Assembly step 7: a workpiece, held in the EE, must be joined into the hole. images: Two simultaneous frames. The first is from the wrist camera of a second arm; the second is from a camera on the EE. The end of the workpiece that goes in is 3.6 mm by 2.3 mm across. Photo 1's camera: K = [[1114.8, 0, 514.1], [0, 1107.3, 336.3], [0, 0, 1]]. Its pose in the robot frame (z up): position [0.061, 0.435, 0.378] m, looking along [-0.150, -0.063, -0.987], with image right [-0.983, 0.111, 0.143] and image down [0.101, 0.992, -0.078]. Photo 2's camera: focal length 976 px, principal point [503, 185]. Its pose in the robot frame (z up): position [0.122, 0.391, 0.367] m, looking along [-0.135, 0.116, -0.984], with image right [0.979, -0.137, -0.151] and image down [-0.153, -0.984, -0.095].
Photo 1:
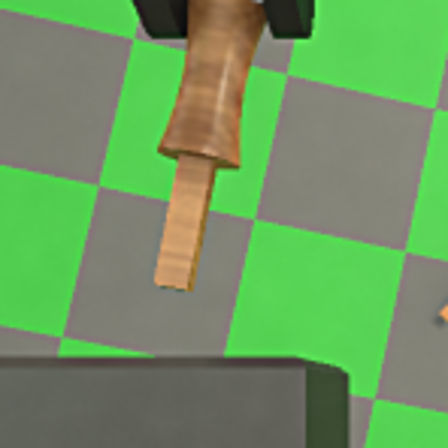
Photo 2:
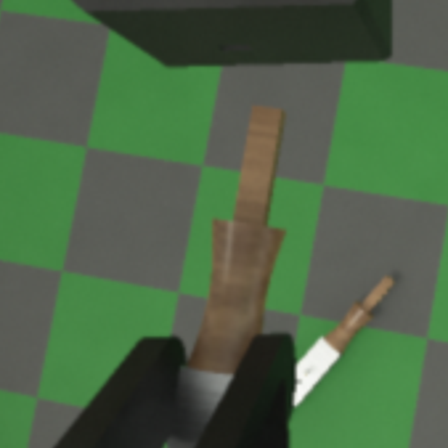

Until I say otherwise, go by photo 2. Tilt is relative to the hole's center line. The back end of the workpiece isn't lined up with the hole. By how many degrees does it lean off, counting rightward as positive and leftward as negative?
-9.2°
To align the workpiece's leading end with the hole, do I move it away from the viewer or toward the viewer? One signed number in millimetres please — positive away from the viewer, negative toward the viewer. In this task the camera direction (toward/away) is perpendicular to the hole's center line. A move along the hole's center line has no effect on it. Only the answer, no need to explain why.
2.7
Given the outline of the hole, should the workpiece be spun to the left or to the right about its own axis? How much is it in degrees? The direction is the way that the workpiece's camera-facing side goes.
Hard to tell from this view: probably between 36.0° left and 5.0° right. I'd look again from closer, or from another side.
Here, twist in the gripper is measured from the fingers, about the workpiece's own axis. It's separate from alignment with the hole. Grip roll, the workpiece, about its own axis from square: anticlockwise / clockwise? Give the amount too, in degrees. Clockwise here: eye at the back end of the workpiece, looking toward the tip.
Hard to tell from this view: probably between 29.0° clockwise and 11.0° anticlockwise. I'd look again from closer, or from another side.
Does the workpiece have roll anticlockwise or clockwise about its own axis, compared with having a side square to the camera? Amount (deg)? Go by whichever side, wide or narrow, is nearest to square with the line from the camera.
Can't tell exactly from this view: somewhere between 5.0° clockwise and 35.0° anticlockwise. I'd look again from closer, or from another side.
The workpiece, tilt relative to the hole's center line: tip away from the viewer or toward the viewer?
toward
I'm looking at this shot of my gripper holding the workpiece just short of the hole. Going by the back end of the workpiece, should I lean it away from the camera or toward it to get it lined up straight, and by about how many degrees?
Toward the camera, 3.2°
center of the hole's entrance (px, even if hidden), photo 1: [219, 363]
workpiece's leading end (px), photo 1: [173, 288]
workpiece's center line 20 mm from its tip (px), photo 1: [208, 109]
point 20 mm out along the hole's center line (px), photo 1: [222, 183]
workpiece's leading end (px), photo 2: [269, 108]
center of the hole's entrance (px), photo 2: [235, 48]
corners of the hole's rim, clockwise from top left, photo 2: [217, 45], [248, 45], [253, 50], [223, 51]
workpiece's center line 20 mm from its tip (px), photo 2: [242, 270]
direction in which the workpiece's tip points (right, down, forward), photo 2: [0.14, -0.98, 0.10]
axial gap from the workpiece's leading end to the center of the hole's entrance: 8.2 mm
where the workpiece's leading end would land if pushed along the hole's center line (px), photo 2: [269, 43]
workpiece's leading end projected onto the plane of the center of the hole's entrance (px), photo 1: [171, 363]
